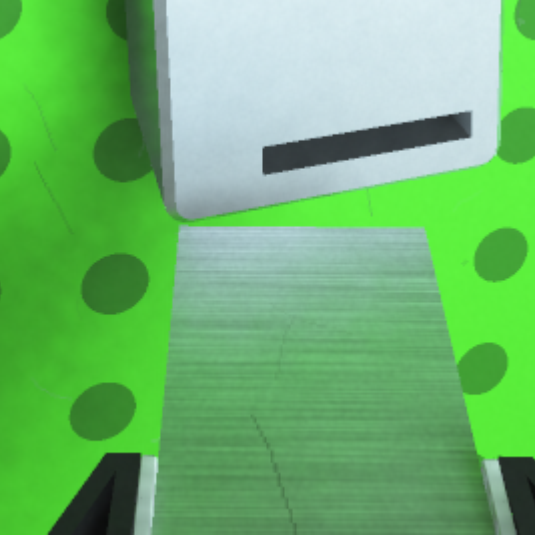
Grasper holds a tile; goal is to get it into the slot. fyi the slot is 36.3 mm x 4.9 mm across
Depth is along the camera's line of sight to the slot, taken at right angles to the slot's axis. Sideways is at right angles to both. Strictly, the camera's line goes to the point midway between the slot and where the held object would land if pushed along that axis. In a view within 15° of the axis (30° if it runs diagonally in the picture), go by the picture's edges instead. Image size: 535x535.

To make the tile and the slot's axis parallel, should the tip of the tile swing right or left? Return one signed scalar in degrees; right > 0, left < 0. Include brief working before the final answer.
Tip at (301, 235)
30 mm back along its center line: (315, 439)
If it were straight, that would be at (386, 399)
The difference has a component of 83.5 px left
At about 9.09 px/mm, that's 83.5 / 9.09 = 9.2 mm
Its back end leans asin(9.2 / 30) = 18° that way, so its tip points right
So: -18
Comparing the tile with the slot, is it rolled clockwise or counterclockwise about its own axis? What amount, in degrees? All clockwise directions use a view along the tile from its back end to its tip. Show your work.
Across its tip, its midline runs from (179, 234) to (423, 236)
Matched to the slot, that would run from (179, 235) to (423, 235)
So it's rolled about 1° clockwise
So: Clockwise, 1°
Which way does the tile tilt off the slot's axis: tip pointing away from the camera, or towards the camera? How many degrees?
0°
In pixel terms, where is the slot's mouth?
(370, 142)
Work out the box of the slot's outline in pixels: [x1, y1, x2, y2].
[262, 110, 472, 175]
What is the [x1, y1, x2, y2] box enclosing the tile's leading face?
[179, 224, 424, 246]
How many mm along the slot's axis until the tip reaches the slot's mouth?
14.5 mm
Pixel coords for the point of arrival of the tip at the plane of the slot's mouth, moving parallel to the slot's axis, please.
(272, 178)
